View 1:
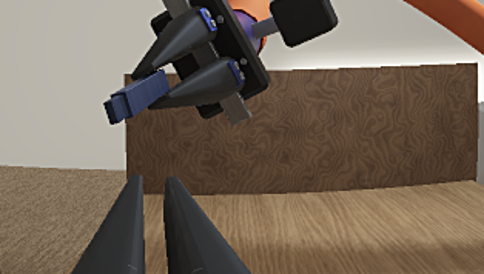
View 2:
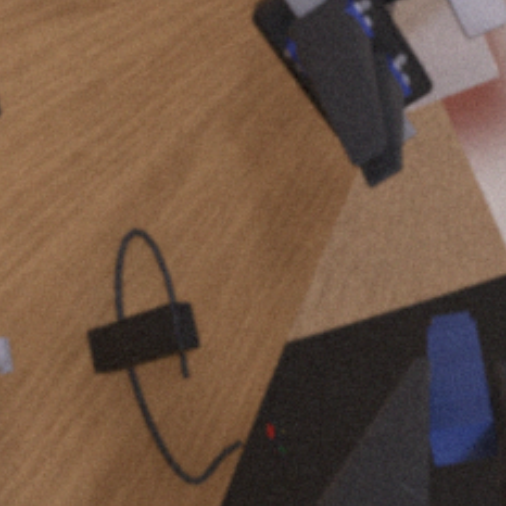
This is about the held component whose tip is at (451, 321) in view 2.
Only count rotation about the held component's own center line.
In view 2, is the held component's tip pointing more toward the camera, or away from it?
Away

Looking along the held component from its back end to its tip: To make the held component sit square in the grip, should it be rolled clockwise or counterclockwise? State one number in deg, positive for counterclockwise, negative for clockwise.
-13.3

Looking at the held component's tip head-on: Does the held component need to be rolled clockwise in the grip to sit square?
No

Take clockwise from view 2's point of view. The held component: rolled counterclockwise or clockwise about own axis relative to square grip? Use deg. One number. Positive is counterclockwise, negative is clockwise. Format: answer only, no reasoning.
13.3
